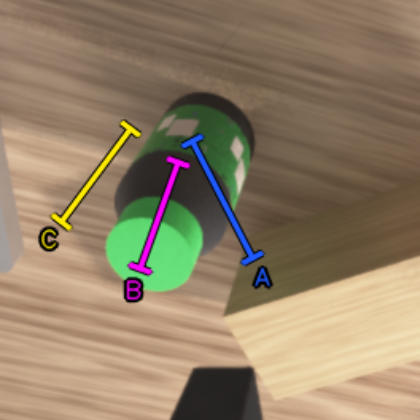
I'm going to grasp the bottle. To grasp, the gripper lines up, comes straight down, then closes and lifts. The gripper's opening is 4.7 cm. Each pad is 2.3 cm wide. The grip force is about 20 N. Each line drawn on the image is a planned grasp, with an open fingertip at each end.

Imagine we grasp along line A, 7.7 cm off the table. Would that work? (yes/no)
no
